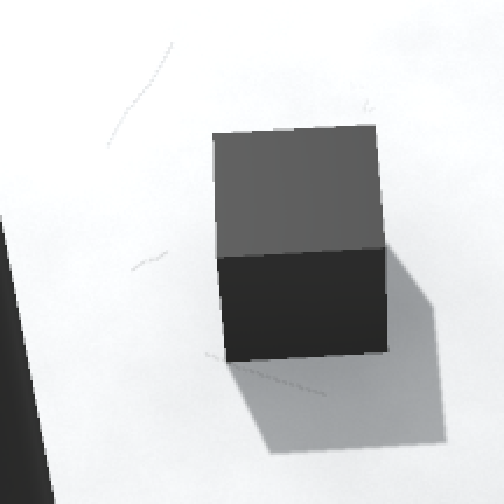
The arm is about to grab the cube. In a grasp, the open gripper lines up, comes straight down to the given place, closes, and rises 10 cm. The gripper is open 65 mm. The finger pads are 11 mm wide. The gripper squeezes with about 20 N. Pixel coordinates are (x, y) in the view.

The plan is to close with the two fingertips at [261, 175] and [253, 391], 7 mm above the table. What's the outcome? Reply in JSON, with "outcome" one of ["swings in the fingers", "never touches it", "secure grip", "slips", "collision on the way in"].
{"outcome": "secure grip"}
